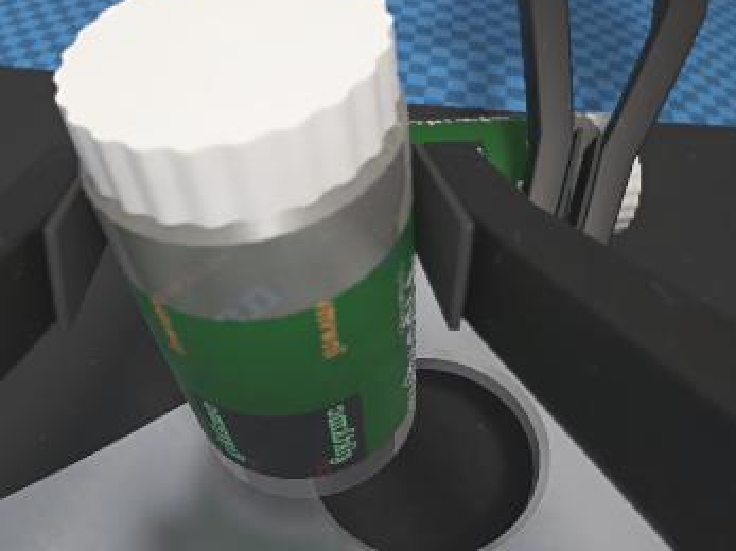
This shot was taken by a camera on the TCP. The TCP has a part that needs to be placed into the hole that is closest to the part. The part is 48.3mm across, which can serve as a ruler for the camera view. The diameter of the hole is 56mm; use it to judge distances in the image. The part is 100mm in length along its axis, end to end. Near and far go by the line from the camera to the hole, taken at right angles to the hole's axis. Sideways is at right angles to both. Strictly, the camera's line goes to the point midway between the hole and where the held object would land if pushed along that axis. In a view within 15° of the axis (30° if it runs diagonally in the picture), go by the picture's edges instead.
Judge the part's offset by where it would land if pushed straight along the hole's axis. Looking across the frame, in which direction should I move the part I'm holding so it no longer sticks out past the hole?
To the right.
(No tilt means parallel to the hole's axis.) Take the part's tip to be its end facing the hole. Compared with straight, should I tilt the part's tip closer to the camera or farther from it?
Closer to the camera.
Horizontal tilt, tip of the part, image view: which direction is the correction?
Left
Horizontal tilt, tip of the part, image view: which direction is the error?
Right
